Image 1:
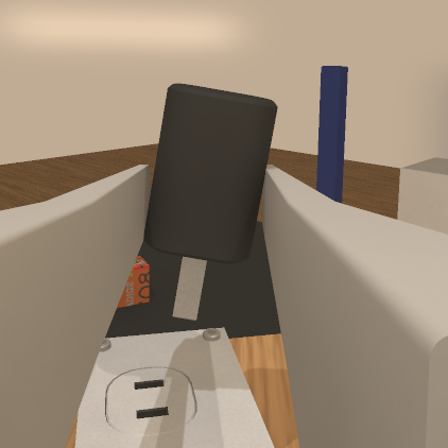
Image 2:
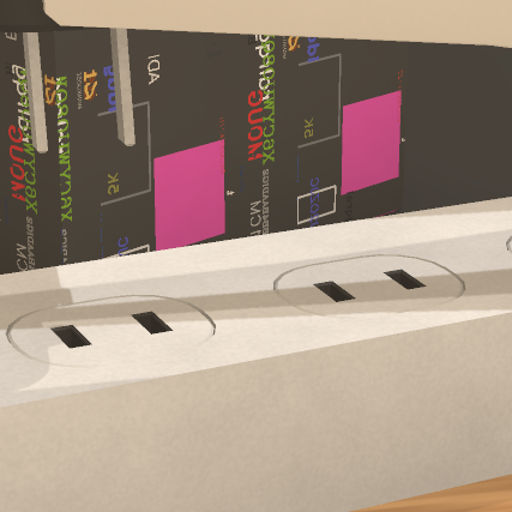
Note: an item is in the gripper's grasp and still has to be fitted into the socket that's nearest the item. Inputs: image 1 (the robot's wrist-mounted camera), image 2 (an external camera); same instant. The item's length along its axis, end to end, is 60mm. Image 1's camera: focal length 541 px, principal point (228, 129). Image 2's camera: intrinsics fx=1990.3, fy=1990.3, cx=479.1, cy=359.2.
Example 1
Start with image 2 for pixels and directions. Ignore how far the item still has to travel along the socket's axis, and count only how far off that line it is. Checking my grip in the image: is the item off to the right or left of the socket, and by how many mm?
Left, 3 mm
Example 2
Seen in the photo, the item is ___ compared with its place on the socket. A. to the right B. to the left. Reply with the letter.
B
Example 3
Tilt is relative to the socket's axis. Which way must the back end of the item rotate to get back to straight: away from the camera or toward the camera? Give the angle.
Toward the camera, 8.7°
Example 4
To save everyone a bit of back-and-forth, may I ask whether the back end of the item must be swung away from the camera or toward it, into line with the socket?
Toward
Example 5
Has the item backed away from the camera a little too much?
Yes
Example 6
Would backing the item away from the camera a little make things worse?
Yes
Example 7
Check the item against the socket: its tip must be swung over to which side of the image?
Left
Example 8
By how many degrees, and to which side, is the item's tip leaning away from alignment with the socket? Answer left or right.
2.6 degrees, right
